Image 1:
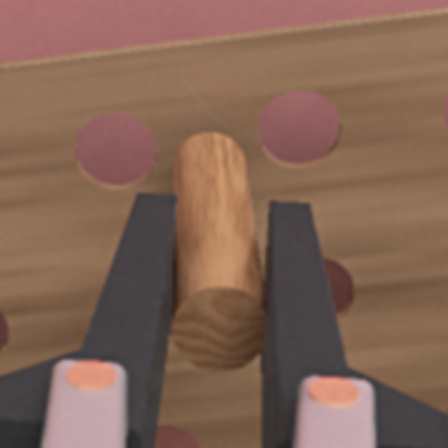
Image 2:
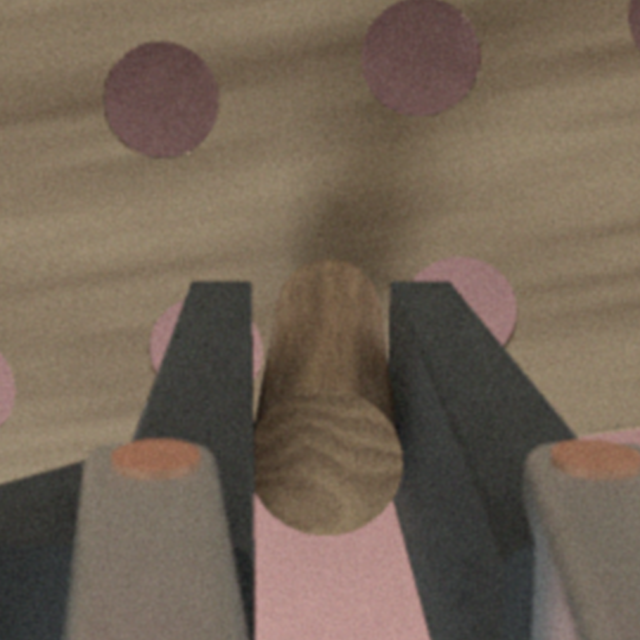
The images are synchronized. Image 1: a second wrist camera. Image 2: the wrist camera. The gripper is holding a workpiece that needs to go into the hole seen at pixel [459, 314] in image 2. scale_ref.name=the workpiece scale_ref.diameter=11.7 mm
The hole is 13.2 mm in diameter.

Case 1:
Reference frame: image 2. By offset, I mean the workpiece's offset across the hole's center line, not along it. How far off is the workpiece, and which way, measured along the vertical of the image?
1 mm toward the top
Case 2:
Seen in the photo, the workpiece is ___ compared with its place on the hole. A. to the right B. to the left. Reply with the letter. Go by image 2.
B
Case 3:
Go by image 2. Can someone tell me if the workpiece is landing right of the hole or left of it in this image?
It's landing left of it.
